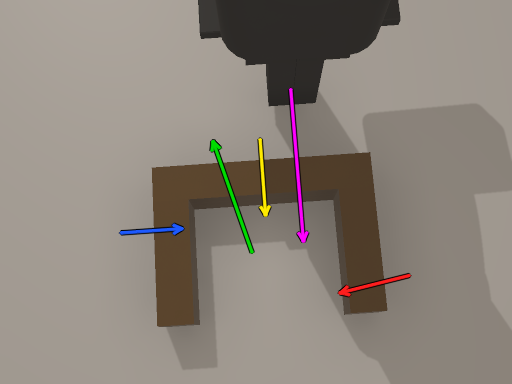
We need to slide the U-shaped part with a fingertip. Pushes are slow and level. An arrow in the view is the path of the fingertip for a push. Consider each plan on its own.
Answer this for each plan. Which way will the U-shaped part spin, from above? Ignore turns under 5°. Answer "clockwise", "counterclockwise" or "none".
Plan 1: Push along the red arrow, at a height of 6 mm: clockwise
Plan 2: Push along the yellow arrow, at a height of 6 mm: none
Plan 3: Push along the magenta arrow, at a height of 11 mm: clockwise
